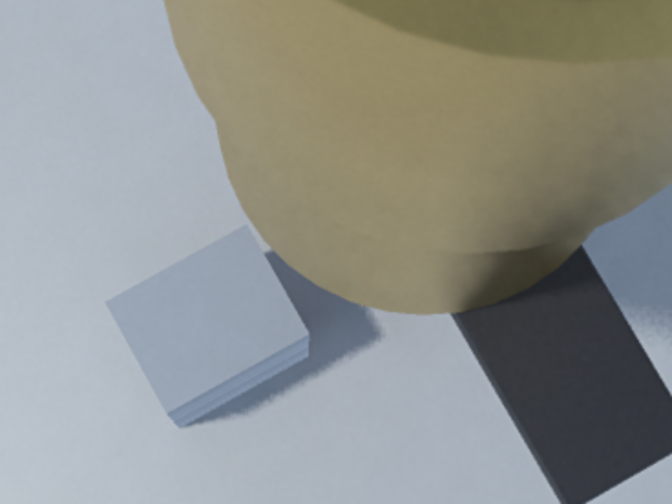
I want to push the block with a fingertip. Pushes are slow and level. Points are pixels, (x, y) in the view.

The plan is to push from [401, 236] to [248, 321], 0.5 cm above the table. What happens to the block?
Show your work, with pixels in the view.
In the view, it goes mostly left.
The center of mass is at [211, 330]. Projected to the push's height, it's at [214, 338].
The push's line passes through the center of mass.
Pushing left, through the center of mass, slides it with almost no turn.
Answer: It slides along with almost no turn.
